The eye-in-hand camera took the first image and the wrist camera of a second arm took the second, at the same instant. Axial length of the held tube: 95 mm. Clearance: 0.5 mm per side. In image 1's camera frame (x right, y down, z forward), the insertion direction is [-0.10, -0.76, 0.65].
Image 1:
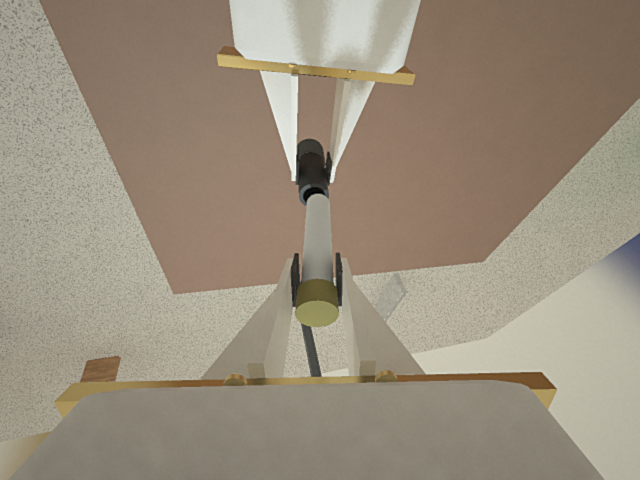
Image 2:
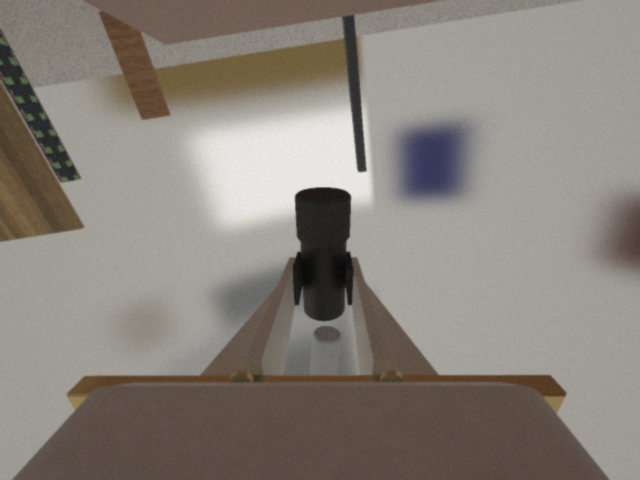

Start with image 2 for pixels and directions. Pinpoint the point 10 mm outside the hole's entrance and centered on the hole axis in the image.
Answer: [324, 321]
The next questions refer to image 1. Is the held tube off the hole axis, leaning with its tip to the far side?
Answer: yes
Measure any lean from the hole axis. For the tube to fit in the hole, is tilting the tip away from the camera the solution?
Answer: No
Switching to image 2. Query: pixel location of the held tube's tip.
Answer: [327, 333]
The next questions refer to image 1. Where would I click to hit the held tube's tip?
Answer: [318, 203]
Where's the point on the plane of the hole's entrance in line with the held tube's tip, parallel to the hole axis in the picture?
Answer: [316, 190]
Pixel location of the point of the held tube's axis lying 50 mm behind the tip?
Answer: [317, 248]
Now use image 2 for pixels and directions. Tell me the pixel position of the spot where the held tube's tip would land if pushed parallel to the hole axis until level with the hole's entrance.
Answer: [327, 313]
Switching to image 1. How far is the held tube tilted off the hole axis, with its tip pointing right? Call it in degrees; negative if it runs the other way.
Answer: 4.0
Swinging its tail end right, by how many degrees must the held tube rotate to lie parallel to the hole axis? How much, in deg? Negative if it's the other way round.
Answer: 4.0
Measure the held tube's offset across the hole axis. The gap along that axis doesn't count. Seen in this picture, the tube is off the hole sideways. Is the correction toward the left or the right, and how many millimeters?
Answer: Toward the left, 3 mm
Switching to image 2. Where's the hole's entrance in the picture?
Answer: [324, 307]
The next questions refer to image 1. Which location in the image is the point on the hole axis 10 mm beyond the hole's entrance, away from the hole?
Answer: [314, 204]
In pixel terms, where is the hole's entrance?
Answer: [314, 196]
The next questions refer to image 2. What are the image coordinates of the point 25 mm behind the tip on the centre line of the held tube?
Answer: [323, 368]
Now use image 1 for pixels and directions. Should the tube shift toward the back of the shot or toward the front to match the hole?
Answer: Toward the back
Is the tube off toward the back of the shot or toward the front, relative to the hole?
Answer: Toward the front
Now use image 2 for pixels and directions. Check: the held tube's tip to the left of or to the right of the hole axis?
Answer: right
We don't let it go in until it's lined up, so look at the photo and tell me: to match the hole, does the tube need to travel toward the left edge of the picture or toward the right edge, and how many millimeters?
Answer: Toward the left edge, 2 mm
